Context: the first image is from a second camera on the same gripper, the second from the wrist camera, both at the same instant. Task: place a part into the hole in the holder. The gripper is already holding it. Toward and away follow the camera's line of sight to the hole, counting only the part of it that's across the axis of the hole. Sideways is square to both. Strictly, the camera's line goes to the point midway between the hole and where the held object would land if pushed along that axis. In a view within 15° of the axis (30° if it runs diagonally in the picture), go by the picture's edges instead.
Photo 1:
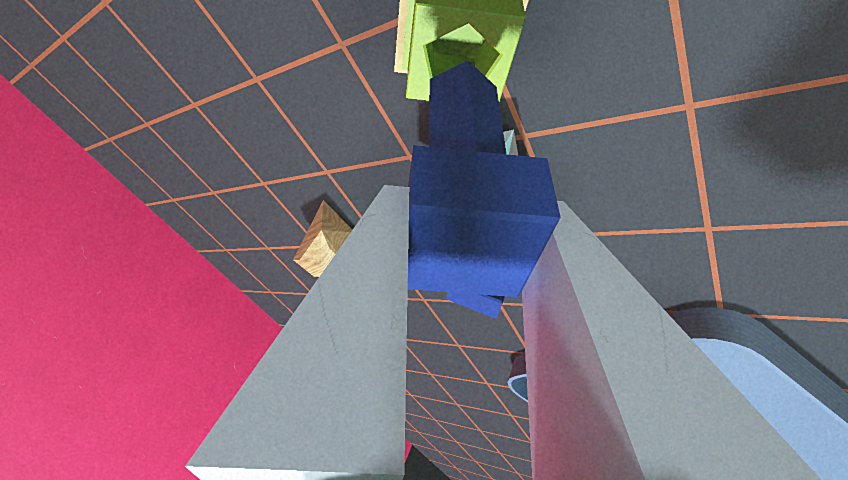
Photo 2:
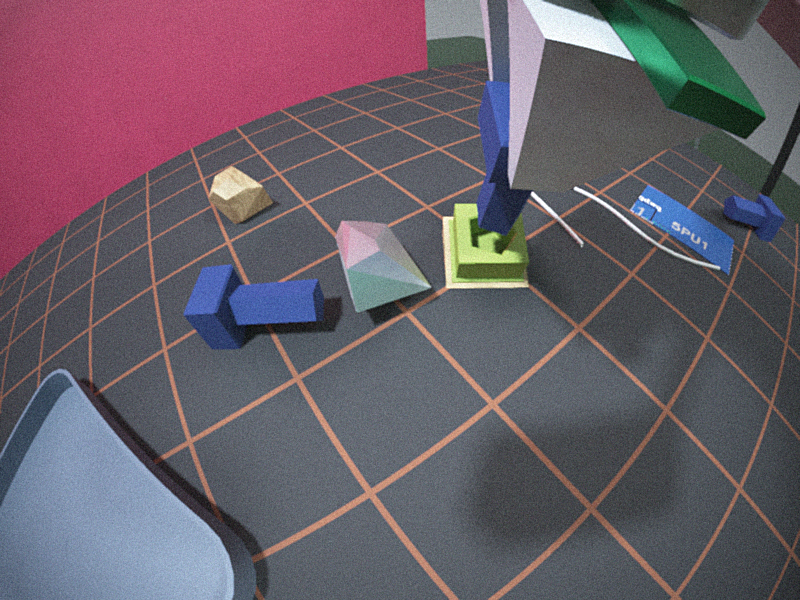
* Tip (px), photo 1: [461, 92]
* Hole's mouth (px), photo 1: [460, 61]
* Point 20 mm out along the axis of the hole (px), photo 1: [462, 104]
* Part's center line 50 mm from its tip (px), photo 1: [469, 224]
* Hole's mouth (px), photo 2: [491, 231]
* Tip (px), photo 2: [496, 215]
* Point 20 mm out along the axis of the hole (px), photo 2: [499, 209]
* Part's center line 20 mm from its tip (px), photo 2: [508, 188]
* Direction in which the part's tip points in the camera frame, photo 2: [0.00, 0.30, 0.95]
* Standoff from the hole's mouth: 14 mm
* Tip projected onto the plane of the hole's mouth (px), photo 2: [491, 231]
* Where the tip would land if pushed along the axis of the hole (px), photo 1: [459, 62]

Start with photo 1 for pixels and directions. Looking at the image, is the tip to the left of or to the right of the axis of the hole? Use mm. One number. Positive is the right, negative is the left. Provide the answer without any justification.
0

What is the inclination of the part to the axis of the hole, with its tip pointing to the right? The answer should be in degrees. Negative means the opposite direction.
-1

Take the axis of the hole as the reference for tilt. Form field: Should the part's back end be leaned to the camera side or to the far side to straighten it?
The back end should be leaned 4° to the far side.

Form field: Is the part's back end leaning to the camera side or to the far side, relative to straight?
The back end leans 4° to the camera side.
